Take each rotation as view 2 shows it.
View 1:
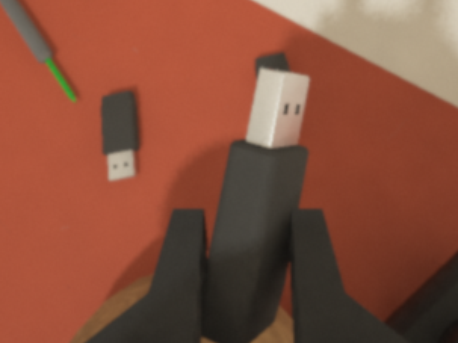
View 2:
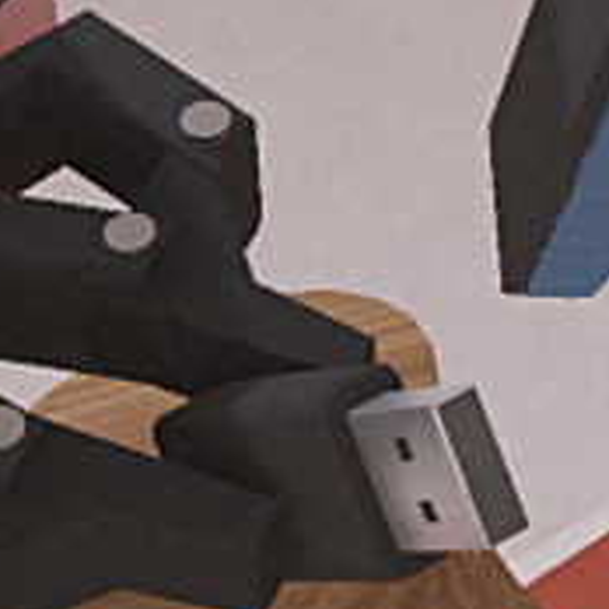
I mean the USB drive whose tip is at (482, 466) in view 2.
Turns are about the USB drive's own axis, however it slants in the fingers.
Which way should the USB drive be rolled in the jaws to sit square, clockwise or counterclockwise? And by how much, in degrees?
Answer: Counterclockwise, 25.2°
